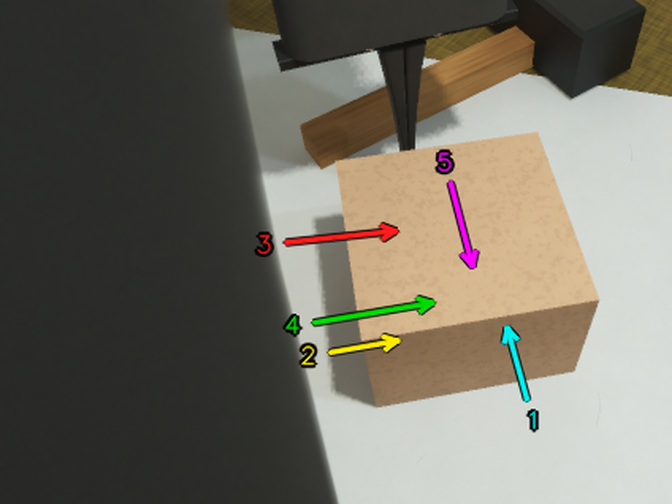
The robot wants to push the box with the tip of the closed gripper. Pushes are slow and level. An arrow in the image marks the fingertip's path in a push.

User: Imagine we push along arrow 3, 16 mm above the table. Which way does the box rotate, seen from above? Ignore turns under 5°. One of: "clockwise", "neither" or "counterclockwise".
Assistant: clockwise
